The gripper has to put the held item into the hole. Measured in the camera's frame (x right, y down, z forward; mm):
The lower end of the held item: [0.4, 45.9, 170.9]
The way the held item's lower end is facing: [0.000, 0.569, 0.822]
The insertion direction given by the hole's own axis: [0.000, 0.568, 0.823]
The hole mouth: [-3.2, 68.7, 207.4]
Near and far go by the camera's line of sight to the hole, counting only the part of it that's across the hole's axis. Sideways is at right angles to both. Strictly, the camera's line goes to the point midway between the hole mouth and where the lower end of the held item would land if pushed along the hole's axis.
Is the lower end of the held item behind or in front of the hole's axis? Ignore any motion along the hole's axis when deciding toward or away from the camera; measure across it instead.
In front
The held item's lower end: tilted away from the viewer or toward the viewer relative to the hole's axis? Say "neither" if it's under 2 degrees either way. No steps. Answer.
neither
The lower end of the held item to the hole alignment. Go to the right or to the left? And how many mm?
4 mm left
